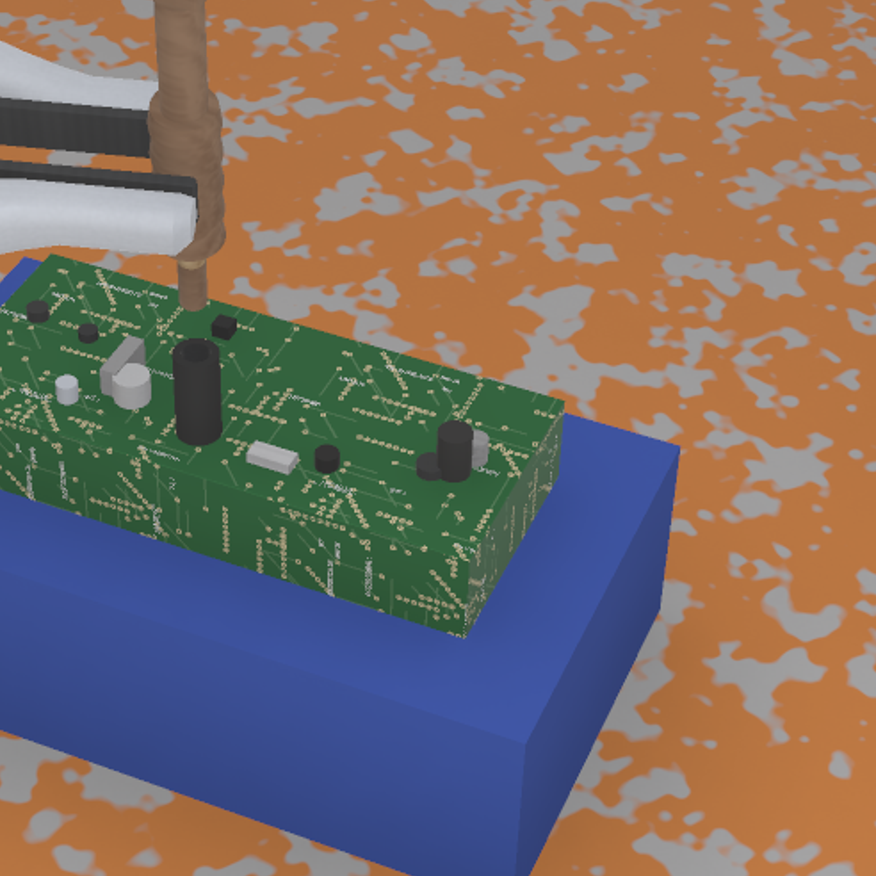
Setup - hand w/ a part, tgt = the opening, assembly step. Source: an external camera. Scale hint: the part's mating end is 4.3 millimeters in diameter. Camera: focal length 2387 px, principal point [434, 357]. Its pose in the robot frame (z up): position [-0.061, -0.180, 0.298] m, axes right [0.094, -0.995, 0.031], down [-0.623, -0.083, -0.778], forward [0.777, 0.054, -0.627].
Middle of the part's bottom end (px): [193, 301]
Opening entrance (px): [195, 352]
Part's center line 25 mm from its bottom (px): [188, 185]
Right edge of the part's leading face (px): [207, 300]
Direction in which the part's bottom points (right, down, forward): [-0.05, 0.63, 0.77]
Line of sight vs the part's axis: 41°
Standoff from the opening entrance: 0.010 m
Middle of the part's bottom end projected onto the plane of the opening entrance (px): [195, 352]
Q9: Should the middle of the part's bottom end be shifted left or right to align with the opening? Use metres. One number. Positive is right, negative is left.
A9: 0.000
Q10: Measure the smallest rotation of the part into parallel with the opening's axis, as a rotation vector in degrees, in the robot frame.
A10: [-2, 12, 0]
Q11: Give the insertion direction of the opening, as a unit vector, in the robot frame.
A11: [0.00, 0.00, -1.00]
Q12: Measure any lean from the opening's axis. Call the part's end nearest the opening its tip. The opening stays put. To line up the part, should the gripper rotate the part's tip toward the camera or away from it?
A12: Rotate the tip 12° toward the camera.
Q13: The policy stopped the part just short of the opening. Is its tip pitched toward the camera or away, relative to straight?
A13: Its tip is pitched away from the camera.
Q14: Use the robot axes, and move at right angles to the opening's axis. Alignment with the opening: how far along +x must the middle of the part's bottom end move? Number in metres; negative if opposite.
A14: 0.000
